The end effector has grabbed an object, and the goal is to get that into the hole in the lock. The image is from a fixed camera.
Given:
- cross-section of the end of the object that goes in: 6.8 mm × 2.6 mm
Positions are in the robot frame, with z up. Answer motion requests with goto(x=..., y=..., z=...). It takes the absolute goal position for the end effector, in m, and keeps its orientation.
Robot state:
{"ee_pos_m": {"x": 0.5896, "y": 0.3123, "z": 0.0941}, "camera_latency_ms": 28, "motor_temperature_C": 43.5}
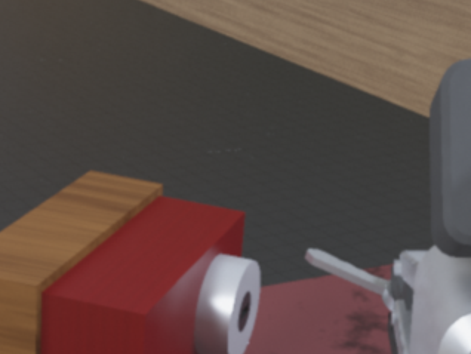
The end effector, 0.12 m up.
goto(x=0.5896, y=0.3123, z=0.2141)
